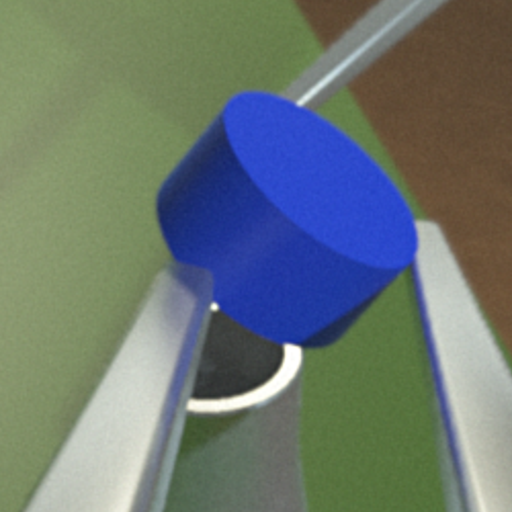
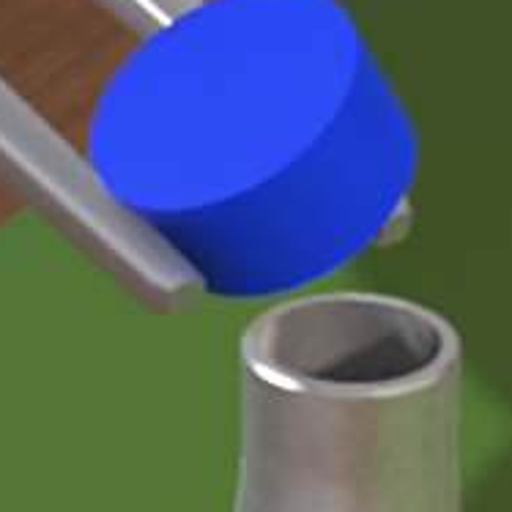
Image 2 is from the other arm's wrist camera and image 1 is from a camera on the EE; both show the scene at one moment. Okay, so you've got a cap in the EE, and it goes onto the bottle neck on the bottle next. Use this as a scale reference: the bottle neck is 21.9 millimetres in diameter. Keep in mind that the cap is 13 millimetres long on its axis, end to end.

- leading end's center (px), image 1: (253, 257)
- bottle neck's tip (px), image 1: (211, 352)
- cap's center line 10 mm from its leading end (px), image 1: (307, 195)
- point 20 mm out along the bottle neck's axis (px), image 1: (214, 207)
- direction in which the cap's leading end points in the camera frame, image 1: [-0.62, 0.73, 0.29]
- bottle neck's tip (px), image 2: (352, 340)
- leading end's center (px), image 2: (287, 187)
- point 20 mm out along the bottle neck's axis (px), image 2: (355, 152)
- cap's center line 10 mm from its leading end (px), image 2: (237, 116)
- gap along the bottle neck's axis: 16.3 mm
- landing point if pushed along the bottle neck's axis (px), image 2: (287, 338)
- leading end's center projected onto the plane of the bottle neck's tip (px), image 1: (250, 375)

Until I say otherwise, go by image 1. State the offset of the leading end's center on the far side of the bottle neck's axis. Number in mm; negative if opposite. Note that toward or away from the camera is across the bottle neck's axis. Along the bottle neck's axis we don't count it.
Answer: -4.4

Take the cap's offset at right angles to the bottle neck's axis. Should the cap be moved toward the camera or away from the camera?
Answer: away from the camera

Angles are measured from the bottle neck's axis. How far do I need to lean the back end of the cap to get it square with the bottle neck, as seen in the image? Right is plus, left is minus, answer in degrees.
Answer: -34°

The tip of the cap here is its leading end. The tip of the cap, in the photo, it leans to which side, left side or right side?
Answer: left

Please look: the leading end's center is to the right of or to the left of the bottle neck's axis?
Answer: right
